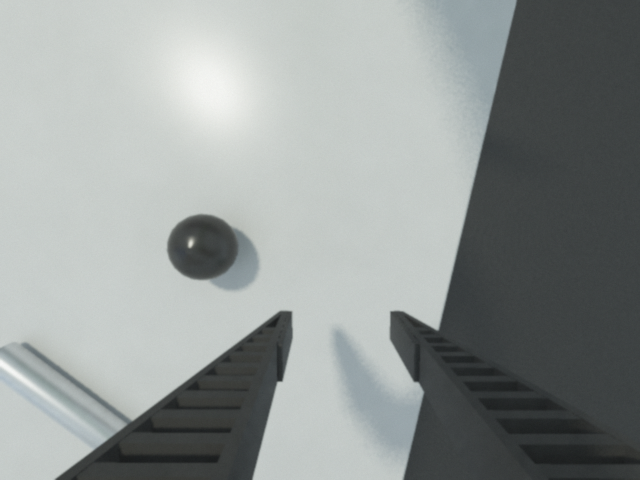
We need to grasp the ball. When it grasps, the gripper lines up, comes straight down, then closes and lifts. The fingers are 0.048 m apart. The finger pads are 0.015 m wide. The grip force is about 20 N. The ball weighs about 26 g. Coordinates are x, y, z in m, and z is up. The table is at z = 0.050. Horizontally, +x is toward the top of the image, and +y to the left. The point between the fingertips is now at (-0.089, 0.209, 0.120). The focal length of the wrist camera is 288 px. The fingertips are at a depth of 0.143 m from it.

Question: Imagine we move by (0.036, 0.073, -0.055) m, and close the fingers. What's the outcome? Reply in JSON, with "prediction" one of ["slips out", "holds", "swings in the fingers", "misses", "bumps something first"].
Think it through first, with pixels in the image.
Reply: Open fingertips: (193, 242) and (263, 242)
Their height above the table: 0.015 m
Way in: a finger hits the ball at (173, 251).
Answer: {"prediction": "bumps something first"}

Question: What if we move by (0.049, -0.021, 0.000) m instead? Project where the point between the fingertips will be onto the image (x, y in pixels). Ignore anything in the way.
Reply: (384, 226)

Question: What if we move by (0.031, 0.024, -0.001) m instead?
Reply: (291, 262)
